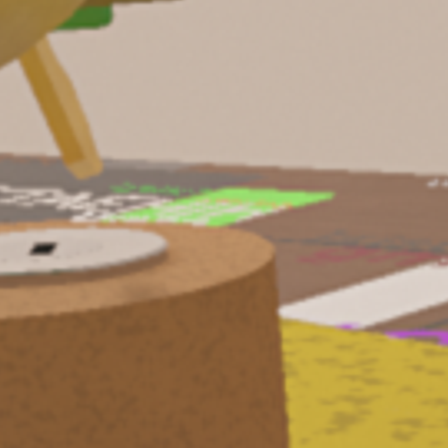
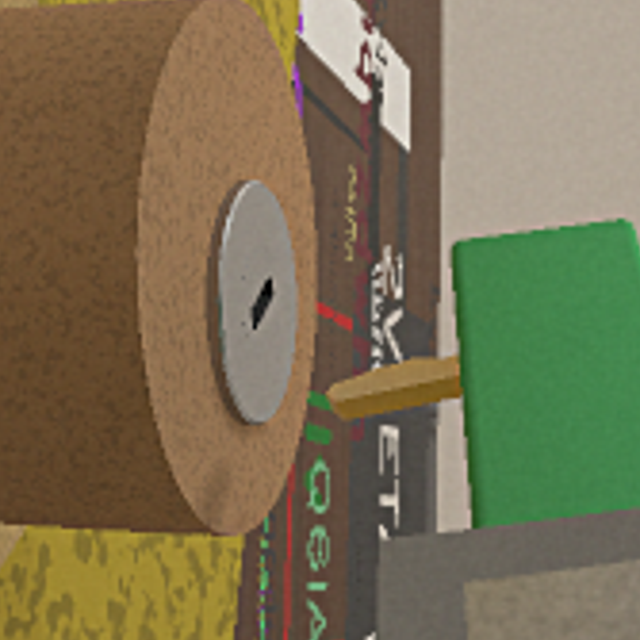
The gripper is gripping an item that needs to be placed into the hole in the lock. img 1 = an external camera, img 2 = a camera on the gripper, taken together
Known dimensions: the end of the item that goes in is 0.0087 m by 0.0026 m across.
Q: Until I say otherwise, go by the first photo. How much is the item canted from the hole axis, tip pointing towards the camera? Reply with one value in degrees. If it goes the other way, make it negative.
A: -8
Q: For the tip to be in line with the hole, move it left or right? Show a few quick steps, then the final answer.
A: Tip at (91, 172), hole at (43, 249)
Gap along the axis ≈ 10.4 mm
Pushed straight in, it lands at (98, 260)
Its miss has a component of 54.3 px right
Scale that way ≈ 8.4 px/mm
Offset = 54.3 / 8.4 = 6.5 mm
Final answer: left
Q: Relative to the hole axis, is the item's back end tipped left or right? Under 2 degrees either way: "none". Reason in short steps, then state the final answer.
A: Tip at (91, 172)
10 mm back along its center line: (57, 96)
If it were straight, that would be at (84, 88)
The difference has a component of 27.6 px left
At about 8.6 px/mm, that's 27.6 / 8.6 = 3.2 mm
Its back end leans asin(3.2 / 10) = 19° that way, so its tip points right
Final answer: left
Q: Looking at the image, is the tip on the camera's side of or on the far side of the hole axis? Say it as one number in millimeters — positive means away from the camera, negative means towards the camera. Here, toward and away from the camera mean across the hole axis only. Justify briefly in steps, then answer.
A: The first photo: tip at (91, 172), hole at (43, 249)
The second photo: tip at (334, 398), hole at (262, 302)
Let g be the gap along the axis, d the offset away from the first photo's camera, and s the offset to the right in the first photo
s ≈ 6.5 mm
In the first photo it looks 8.5 mm out along the axis: 0.99 g + 0.17 d = 8.5
In the second photo it looks 11.4 mm across the axis (down is positive): -0.58 d + 0.82 s = 11.4
Solving: g = 10.4 mm, d = -10.5 mm
Final answer: -10.5
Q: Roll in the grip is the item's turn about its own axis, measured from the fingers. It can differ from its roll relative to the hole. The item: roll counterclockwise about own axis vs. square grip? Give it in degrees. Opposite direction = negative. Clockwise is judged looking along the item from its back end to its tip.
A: -5
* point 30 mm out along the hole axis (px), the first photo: (22, 4)
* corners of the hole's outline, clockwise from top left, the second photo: (269, 273), (273, 295), (254, 332), (249, 310)
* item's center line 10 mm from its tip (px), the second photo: (406, 383)
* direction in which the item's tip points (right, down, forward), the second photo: [-0.84, 0.29, 0.46]
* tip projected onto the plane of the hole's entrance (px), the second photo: (250, 397)
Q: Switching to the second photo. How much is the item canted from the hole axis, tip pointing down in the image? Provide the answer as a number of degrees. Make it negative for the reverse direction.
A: 10
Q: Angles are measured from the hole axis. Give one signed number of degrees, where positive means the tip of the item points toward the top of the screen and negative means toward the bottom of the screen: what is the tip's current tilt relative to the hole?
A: -10
